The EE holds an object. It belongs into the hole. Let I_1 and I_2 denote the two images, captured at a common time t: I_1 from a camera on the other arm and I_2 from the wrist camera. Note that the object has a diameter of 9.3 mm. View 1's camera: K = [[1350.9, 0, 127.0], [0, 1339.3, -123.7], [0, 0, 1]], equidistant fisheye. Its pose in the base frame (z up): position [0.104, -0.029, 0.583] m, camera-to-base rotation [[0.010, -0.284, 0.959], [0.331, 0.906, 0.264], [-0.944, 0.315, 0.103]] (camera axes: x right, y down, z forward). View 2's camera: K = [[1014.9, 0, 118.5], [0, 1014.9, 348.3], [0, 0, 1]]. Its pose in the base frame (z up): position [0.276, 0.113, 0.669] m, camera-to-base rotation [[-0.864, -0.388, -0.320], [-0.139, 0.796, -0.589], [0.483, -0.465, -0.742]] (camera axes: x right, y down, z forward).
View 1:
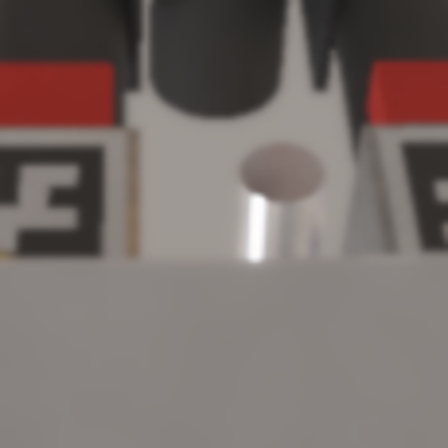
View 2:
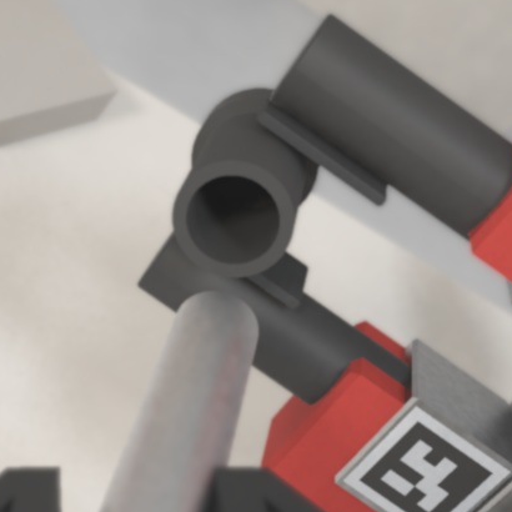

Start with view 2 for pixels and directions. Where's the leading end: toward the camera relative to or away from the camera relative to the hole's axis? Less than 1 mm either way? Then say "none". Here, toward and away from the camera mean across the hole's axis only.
Away
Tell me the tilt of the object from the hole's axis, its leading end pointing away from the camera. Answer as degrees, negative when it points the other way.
-2
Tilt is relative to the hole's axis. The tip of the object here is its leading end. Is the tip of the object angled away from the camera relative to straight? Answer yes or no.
no
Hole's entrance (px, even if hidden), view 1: (215, 74)
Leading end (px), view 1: (282, 172)
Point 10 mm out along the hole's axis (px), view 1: (211, 140)
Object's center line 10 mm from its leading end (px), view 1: (278, 233)
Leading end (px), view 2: (216, 329)
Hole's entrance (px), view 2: (232, 220)
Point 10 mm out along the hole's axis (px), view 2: (220, 253)
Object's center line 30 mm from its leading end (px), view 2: (164, 495)
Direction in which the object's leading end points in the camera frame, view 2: [0.23, -0.49, 0.84]
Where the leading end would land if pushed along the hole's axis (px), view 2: (228, 290)
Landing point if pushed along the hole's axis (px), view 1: (289, 103)
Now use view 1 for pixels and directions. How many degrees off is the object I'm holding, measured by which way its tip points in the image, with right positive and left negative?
-2°
